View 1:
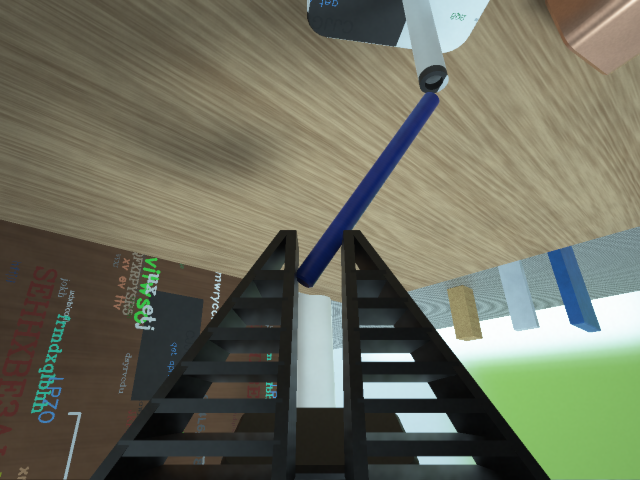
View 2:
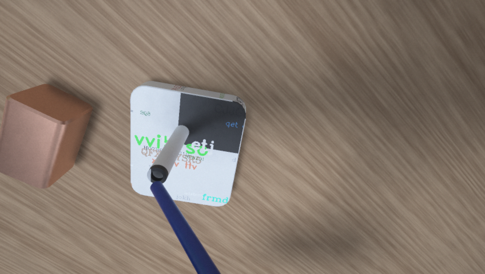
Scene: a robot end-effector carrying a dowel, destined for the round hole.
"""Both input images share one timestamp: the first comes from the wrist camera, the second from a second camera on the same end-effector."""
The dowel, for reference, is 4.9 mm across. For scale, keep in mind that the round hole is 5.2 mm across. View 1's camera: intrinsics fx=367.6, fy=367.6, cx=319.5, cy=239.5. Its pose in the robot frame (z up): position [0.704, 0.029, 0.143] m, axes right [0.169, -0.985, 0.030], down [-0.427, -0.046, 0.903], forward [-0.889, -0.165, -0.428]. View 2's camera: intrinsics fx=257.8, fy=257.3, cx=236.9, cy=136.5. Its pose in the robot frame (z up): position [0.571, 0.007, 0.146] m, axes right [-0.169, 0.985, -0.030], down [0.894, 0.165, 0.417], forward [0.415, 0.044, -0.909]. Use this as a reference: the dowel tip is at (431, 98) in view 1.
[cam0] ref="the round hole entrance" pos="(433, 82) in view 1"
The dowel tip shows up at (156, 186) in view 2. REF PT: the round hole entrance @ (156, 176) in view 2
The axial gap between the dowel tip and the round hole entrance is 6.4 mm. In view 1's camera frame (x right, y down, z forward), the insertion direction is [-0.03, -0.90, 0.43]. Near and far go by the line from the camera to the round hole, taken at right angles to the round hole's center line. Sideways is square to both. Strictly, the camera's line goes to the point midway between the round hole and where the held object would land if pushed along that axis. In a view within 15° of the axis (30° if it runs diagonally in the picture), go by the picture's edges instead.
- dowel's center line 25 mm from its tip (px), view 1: (389, 158)
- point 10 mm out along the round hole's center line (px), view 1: (439, 108)
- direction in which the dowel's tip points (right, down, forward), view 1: [0.54, -0.75, 0.37]
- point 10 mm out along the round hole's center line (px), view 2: (148, 191)
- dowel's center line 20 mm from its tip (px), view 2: (174, 216)
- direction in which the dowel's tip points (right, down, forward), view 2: [-0.54, -0.36, 0.76]
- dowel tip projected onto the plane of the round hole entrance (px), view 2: (161, 176)
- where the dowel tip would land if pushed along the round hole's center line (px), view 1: (428, 82)
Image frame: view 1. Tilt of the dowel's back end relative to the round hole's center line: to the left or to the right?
left
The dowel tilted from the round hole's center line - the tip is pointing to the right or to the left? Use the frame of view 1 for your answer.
right
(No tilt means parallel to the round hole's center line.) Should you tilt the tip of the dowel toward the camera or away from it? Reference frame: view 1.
toward
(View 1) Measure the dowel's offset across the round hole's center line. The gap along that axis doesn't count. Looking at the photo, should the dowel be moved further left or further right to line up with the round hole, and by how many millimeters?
Further right, 1.5 mm
